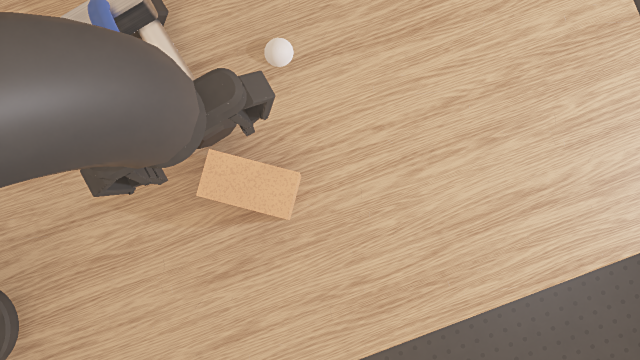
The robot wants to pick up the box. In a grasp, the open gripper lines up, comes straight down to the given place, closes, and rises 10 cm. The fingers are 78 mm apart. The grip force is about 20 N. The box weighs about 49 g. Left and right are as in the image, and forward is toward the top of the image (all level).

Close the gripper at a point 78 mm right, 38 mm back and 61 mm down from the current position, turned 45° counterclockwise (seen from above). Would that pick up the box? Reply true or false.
true
